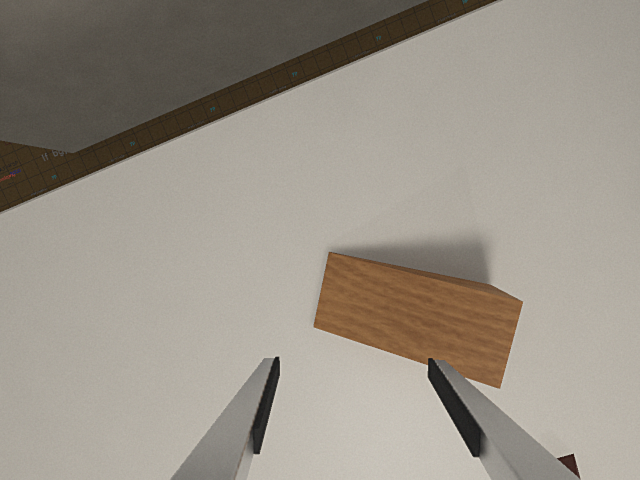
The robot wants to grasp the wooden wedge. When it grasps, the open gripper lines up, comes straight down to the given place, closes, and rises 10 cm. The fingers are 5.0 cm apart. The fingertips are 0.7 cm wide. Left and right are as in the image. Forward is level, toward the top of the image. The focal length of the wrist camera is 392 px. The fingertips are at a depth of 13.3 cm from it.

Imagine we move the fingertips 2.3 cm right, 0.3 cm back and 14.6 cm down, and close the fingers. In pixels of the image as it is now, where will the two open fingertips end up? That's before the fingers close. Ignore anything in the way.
(336, 282) and (406, 283)

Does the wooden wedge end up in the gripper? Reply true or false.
false
